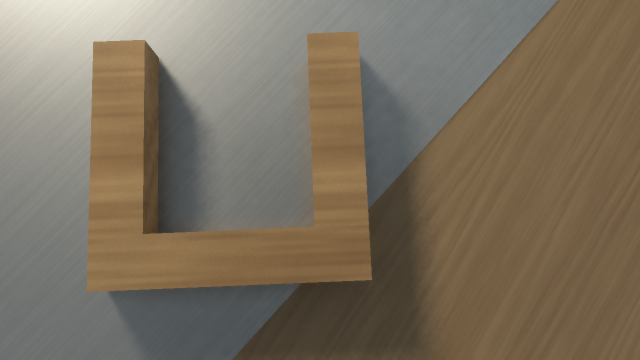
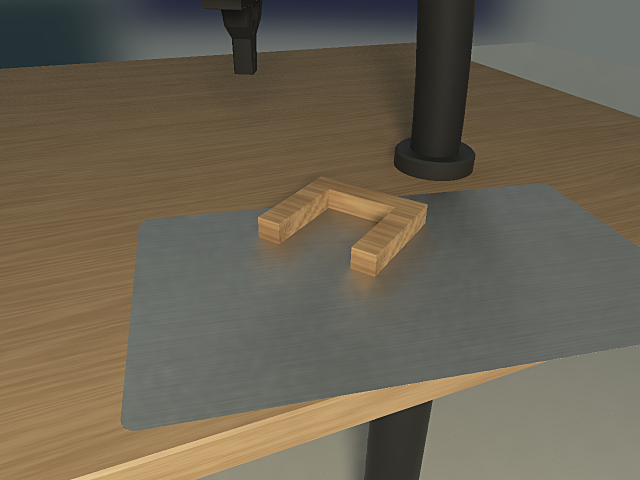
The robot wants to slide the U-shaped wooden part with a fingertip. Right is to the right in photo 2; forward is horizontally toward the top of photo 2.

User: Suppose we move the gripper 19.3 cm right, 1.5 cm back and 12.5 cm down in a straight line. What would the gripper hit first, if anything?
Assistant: Nothing
